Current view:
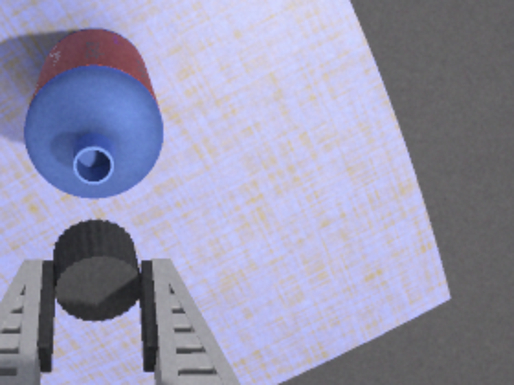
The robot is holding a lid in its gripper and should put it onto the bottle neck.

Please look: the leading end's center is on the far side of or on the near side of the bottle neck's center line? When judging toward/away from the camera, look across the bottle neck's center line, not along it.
near side
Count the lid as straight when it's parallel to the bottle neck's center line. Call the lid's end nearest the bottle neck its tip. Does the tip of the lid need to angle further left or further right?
Further right
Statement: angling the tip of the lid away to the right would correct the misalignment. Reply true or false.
true
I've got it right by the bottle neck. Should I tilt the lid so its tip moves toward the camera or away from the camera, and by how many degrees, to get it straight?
Tip away from the camera, 8.4°
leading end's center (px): [94, 252]
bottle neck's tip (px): [93, 166]
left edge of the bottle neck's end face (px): [72, 165]
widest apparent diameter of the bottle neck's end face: 42 px
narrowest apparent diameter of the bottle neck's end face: 39 px
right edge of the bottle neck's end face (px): [114, 166]
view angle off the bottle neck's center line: 22.2 degrees
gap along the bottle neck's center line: 68 mm
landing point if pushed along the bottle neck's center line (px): [94, 153]
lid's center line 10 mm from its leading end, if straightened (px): [93, 274]
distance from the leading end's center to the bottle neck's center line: 5 mm
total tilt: 9.6 degrees
